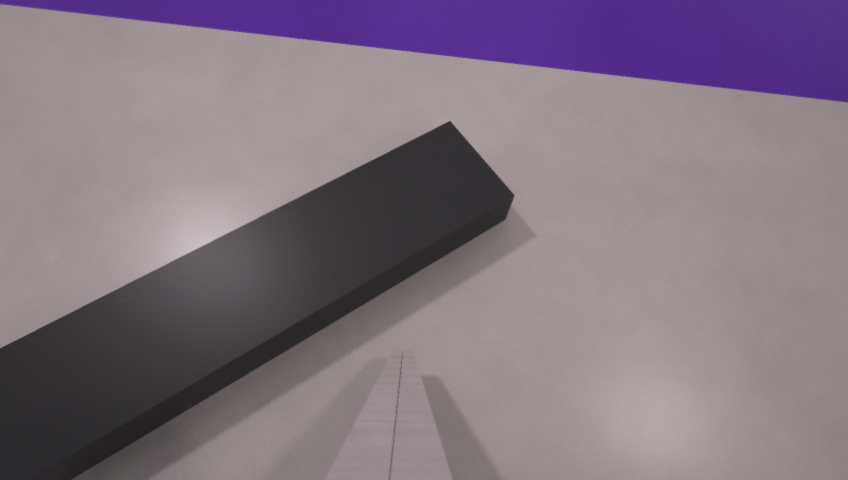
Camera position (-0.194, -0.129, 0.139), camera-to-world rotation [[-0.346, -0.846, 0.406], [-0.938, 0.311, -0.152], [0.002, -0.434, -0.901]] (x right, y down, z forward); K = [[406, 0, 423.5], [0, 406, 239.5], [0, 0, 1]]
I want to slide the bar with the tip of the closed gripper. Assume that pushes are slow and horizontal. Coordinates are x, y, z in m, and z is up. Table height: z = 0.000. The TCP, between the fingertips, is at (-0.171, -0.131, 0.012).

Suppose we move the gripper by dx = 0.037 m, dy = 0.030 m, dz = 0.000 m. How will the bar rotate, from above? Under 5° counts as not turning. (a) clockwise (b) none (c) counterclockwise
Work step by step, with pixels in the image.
The push goes from (403, 354) to (281, 278).
In the image, it goes mostly left.
The center of mass is at (280, 279). Projected to the push's height, it's at (277, 276).
The push's line passes through the center of mass.
Pushing left, through the center of mass, slides it with almost no turn.
Answer: b

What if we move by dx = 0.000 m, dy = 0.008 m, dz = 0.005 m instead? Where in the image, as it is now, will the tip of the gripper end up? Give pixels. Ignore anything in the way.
(376, 360)
